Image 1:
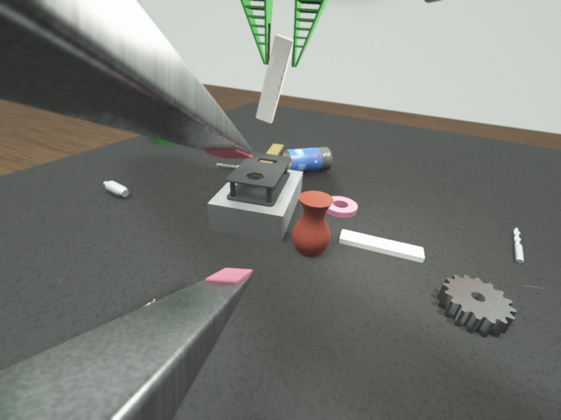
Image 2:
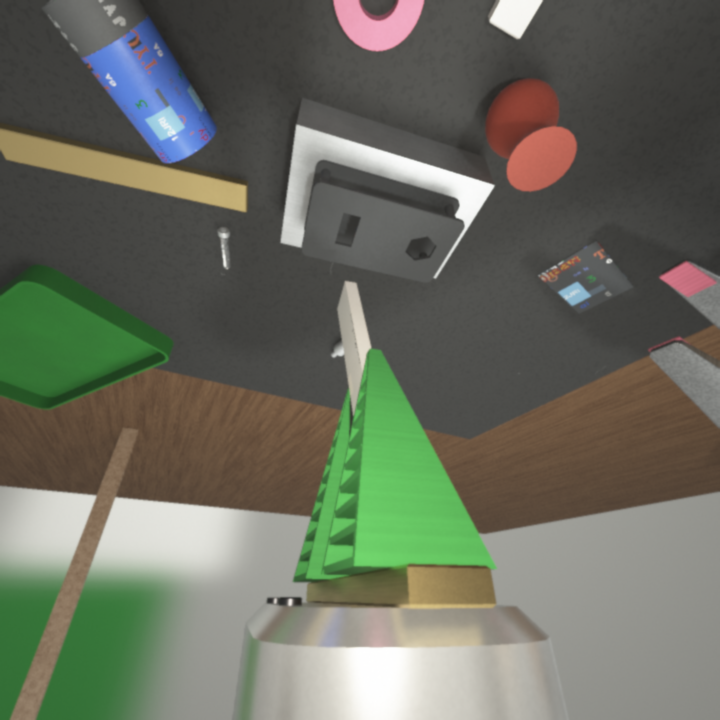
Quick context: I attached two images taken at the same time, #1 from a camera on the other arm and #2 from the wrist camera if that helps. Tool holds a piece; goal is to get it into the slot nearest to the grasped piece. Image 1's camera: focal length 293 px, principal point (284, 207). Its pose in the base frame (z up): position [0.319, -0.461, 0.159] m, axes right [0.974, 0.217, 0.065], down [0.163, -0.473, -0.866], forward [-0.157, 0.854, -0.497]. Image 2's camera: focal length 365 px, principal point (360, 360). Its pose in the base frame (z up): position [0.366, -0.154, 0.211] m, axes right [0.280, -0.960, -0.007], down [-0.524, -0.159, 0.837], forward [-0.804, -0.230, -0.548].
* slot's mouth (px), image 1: (267, 160)
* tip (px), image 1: (263, 120)
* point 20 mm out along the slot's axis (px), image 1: (268, 142)
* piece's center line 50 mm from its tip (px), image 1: (277, 66)
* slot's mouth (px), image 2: (347, 230)
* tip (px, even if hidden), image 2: (346, 295)
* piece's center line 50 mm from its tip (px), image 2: (360, 370)
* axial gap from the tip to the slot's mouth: 41.4 mm
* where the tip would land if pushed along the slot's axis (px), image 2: (348, 238)
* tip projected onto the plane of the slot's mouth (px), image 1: (262, 160)
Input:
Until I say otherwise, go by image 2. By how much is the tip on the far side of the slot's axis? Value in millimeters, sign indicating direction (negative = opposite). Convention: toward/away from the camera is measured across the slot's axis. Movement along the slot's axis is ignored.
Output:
4.8
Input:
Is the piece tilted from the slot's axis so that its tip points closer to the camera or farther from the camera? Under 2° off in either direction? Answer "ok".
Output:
farther
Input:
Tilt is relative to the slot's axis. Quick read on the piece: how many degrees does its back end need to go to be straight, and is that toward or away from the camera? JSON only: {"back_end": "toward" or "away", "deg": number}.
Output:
{"back_end": "away", "deg": 13}
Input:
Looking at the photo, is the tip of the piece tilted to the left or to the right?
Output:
To the left.
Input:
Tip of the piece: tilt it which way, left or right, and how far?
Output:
7° to the right
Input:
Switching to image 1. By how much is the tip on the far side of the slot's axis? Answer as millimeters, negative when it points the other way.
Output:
-0.5
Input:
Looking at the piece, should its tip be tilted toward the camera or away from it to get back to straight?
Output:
toward
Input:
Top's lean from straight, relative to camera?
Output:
8° toward the camera.
